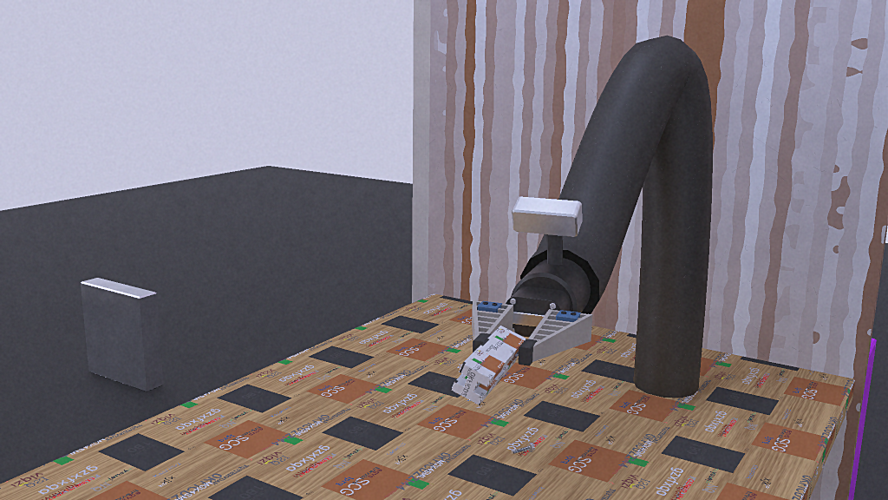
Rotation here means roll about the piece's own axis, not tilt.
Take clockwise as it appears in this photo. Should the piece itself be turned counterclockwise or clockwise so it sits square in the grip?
counterclockwise
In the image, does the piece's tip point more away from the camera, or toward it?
toward
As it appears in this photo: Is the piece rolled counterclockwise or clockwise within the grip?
clockwise
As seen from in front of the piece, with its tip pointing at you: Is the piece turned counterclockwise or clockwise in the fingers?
clockwise
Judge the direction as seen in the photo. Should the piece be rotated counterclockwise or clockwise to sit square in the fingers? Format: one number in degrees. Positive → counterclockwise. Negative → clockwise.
21
